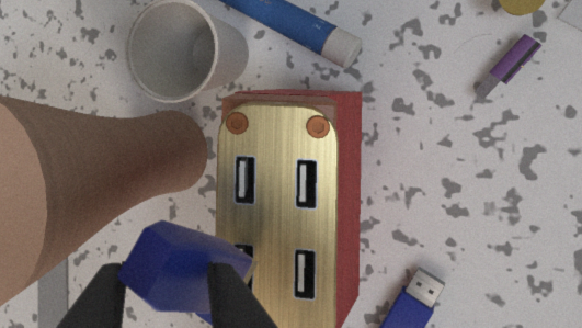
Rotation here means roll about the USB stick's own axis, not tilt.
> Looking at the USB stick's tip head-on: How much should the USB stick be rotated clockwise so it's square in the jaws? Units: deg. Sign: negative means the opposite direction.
+34
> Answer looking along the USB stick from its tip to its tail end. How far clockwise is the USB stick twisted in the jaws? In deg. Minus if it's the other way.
-34
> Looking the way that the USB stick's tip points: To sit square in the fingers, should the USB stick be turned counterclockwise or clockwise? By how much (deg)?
34° counterclockwise
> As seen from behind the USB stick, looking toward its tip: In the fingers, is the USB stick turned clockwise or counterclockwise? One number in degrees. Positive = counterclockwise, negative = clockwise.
-34
